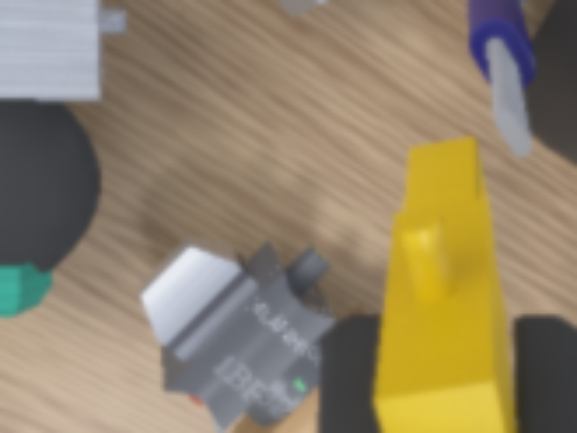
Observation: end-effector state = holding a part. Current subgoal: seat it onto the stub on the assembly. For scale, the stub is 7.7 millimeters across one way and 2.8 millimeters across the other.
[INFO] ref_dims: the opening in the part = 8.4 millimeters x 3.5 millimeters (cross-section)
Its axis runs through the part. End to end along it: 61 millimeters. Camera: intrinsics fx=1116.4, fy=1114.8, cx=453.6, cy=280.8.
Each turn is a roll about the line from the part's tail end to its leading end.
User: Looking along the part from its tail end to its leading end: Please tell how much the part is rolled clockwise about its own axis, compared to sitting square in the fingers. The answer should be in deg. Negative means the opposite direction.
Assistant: -11
